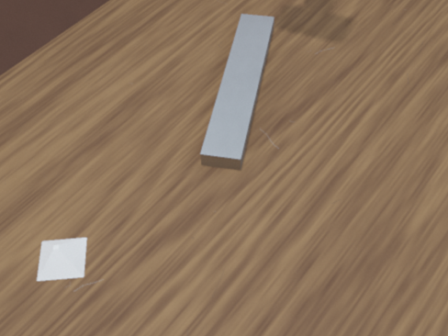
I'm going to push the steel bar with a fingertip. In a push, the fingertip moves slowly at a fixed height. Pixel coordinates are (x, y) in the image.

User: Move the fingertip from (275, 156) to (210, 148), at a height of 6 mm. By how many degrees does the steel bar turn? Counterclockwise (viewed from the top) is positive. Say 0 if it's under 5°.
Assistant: -17
